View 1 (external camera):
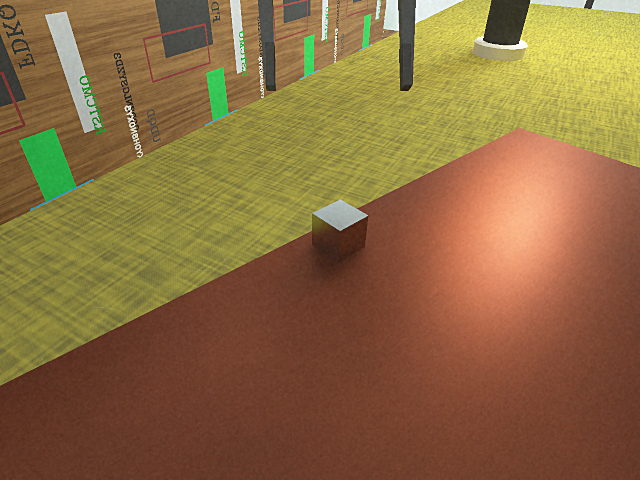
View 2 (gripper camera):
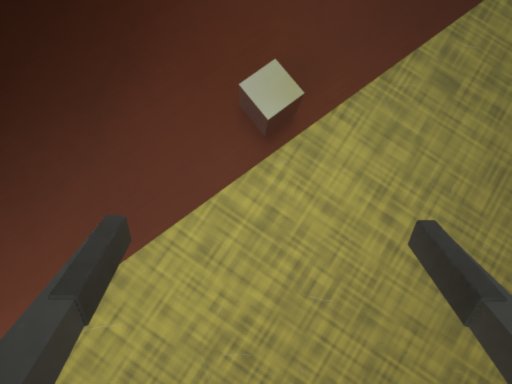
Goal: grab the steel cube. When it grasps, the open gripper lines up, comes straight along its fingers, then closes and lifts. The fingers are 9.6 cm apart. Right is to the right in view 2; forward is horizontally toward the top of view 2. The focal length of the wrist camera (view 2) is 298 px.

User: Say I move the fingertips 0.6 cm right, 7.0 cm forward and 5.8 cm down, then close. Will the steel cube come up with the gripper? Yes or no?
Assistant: No

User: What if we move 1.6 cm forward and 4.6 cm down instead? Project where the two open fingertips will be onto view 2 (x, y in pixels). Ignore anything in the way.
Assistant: (166, 200) and (358, 203)

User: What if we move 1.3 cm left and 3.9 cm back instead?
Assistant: (77, 356) and (381, 355)
